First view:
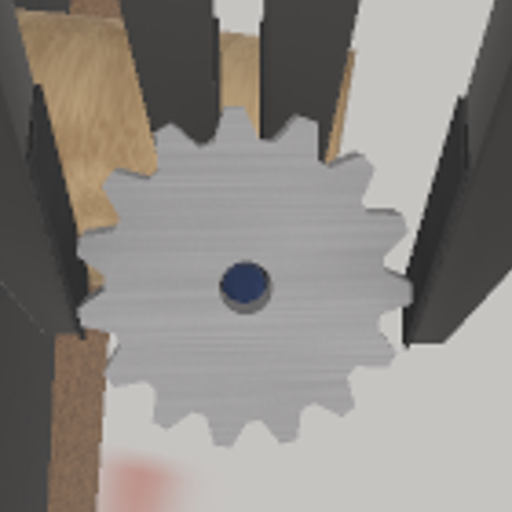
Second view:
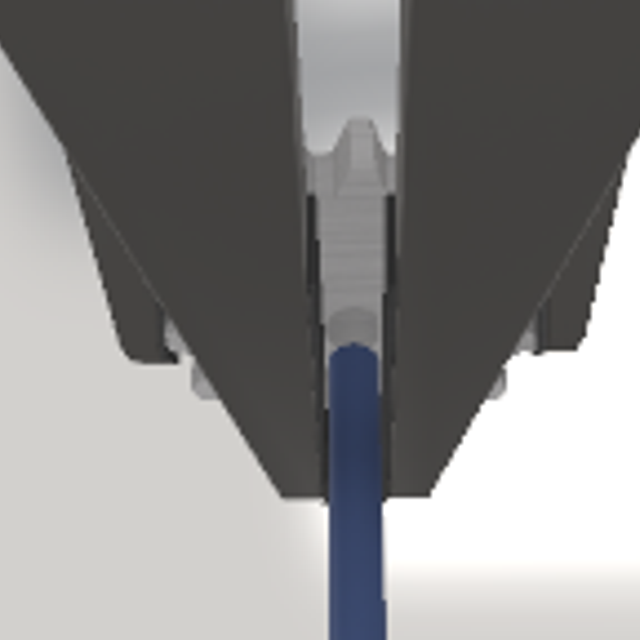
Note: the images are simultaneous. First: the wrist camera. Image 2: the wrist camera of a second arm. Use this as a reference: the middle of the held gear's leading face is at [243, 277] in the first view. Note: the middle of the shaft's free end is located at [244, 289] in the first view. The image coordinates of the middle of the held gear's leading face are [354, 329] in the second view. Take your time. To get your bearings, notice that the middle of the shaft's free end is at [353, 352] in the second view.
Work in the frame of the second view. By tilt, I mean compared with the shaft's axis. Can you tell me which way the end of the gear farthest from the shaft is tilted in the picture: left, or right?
Left

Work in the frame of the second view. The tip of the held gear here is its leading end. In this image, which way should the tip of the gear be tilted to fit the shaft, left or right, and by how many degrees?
Left, 2 degrees

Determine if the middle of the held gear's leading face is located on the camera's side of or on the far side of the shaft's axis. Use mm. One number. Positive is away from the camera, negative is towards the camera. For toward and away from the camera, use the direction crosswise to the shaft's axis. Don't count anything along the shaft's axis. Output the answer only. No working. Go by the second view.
-2

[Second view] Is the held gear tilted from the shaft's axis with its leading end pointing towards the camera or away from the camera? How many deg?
4° towards
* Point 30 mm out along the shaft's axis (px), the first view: [248, 322]
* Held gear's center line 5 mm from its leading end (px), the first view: [245, 285]
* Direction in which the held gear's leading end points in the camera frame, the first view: [-0.05, -0.37, 0.93]
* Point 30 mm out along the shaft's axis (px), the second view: [350, 155]
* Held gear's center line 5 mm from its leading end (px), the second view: [352, 296]
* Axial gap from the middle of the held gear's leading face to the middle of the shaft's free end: 2 mm
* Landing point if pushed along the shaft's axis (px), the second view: [354, 342]
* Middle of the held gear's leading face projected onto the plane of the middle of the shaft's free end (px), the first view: [243, 276]

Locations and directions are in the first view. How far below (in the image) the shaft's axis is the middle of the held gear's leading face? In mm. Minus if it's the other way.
-2

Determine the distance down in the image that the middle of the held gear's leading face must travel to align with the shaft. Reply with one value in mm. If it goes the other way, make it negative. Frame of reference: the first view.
2
